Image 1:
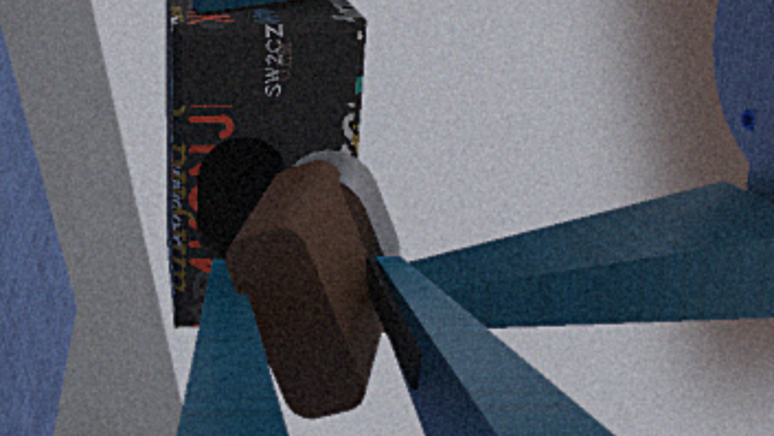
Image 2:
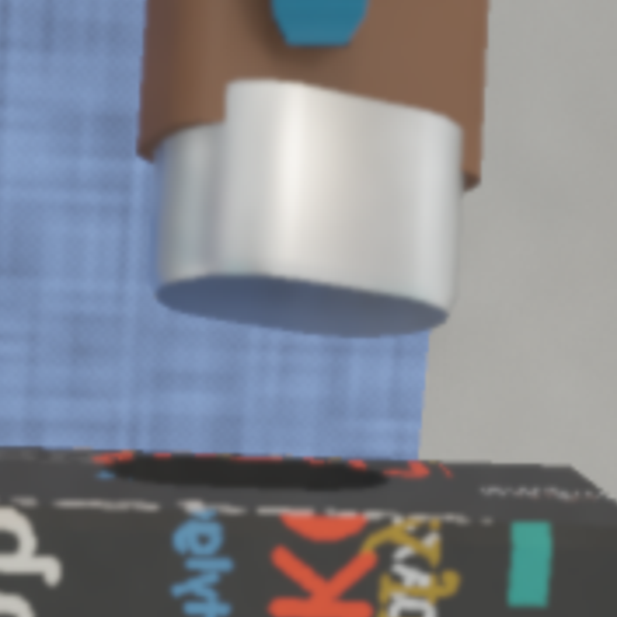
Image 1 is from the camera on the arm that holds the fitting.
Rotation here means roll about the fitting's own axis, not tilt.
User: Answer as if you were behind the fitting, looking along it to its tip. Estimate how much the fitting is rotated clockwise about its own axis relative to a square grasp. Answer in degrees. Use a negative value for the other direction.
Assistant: -24
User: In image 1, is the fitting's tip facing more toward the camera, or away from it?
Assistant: Away
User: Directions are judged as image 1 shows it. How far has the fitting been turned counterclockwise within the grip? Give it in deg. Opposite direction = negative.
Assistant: 24
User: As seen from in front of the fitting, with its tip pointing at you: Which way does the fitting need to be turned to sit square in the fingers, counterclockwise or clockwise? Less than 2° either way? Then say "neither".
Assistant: Counterclockwise
